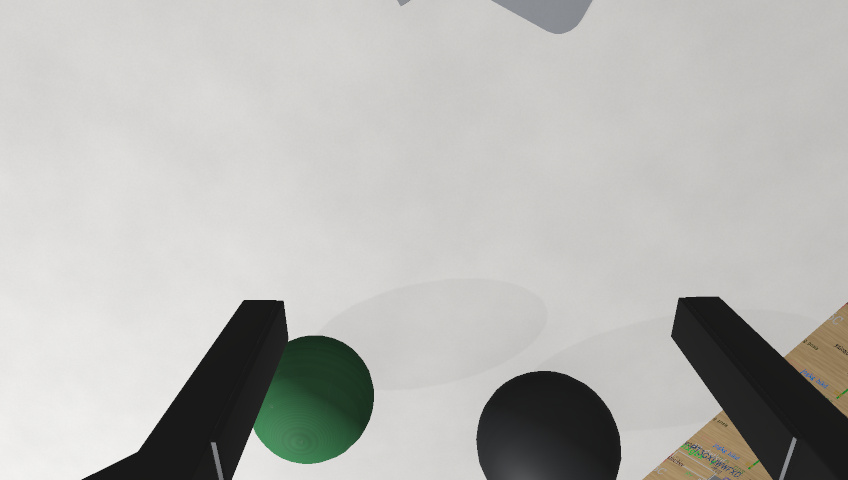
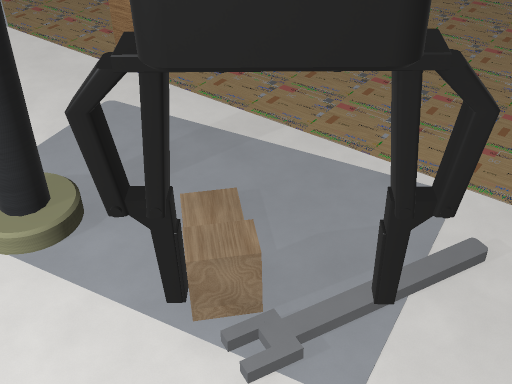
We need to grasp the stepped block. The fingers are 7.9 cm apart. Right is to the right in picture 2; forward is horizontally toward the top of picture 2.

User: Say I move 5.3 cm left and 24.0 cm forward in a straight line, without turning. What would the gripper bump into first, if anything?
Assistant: Nothing
